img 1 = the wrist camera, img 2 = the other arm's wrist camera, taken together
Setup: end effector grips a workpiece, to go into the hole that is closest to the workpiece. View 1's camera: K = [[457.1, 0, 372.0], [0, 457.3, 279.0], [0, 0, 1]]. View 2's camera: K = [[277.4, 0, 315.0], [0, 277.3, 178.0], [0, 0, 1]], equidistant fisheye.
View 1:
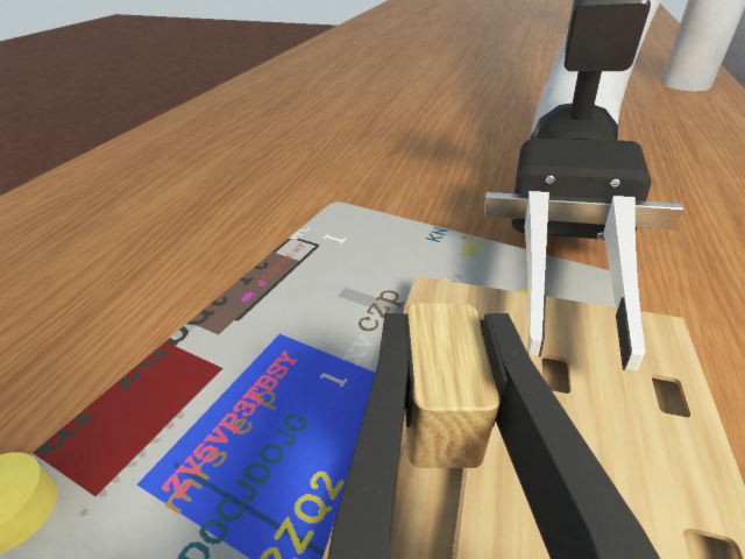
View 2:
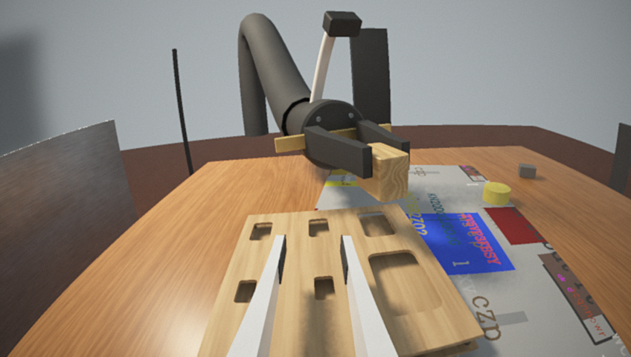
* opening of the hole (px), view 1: (424, 502)
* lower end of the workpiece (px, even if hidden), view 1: (439, 410)
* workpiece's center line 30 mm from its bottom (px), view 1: (448, 350)
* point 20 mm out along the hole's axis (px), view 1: (428, 474)
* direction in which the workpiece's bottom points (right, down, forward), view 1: [0.00, 0.78, 0.62]
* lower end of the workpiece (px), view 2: (380, 189)
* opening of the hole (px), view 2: (375, 222)
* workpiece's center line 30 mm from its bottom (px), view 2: (380, 150)
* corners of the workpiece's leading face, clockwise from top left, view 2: (355, 183), (379, 178), (408, 196), (381, 203)
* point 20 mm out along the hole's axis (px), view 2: (376, 200)
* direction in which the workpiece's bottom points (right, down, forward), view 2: [0.08, 0.94, 0.34]
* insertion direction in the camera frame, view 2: [0.07, 0.94, 0.33]
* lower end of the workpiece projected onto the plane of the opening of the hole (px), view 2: (379, 230)
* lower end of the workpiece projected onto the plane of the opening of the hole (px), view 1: (432, 465)
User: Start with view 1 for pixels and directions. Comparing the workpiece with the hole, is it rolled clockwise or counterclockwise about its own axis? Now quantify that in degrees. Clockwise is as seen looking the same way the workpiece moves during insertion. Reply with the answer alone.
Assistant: counterclockwise, 15°
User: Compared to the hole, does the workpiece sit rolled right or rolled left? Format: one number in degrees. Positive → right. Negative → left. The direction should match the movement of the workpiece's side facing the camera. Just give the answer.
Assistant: 15
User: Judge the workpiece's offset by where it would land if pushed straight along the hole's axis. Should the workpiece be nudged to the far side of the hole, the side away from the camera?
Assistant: No
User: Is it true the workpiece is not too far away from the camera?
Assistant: No
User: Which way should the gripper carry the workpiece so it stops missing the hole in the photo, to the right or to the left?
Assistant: It should carry it to the left.
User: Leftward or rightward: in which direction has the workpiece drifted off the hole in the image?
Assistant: Rightward
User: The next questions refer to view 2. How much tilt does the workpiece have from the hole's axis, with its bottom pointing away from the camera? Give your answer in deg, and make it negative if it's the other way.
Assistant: 1
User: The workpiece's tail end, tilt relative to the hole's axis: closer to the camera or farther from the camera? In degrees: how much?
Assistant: closer, 1°
